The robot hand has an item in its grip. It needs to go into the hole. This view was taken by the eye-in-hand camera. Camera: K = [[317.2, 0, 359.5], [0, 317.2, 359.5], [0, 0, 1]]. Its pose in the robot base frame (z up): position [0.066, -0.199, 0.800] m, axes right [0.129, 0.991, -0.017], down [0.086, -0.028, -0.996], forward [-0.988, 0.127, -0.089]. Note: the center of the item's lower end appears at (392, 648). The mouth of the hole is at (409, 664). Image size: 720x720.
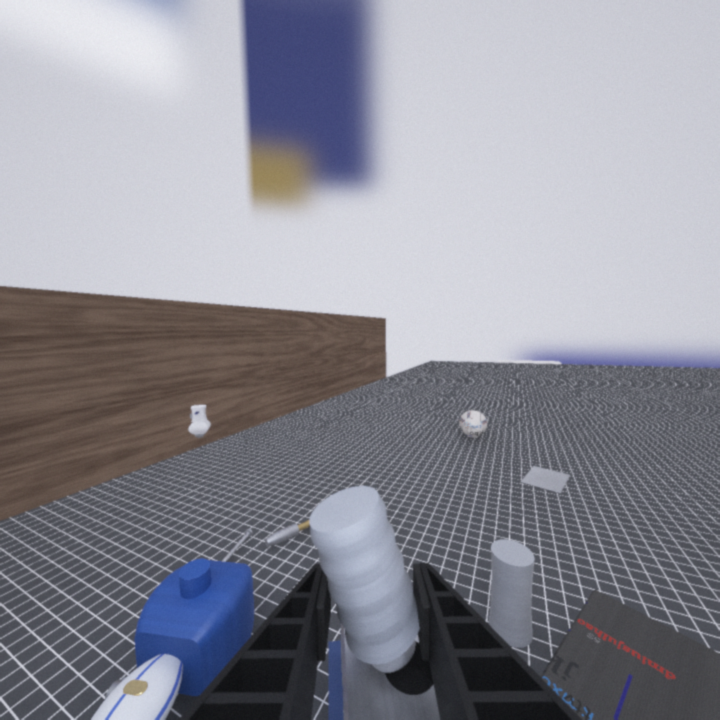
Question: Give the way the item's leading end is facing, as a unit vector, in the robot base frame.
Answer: [0.12, 0.29, -0.95]
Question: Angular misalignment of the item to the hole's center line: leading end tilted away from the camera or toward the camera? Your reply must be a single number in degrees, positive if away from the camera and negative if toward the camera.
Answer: -3
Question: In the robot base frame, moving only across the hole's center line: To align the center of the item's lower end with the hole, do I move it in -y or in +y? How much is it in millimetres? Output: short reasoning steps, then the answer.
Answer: Move right ≈ 4.9 mm, along [0.25, 0.97, 0.00]
Move away from the camera ≈ -1.2 mm, along [-0.97, 0.25, 0.00]
y: 4.9 × 0.97 + -1.2 × 0.25 = 4.5 mm
So: 4.5 mm +y
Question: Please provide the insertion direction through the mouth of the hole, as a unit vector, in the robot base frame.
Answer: [0.00, 0.00, -1.00]
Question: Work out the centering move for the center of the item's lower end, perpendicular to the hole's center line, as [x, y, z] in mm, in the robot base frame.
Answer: [2.4, 4.5, 0.0]
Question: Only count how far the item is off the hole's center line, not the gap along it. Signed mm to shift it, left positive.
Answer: -4.9 mm
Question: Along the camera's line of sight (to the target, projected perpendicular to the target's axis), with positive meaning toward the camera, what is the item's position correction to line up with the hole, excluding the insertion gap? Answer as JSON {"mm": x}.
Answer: {"mm": 1.2}
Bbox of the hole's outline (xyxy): [383, 639, 436, 695]
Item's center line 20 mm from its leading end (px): (370, 584)
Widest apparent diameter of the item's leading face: 50 px
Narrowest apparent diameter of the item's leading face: 40 px
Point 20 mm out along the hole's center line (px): (409, 601)
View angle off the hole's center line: 41 degrees
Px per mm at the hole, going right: 3.5
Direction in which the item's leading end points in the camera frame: [0.32, 0.95, 0.00]
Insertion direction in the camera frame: [0.02, 1.00, 0.09]
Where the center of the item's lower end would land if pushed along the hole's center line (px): (392, 658)
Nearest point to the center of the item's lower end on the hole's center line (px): (409, 653)
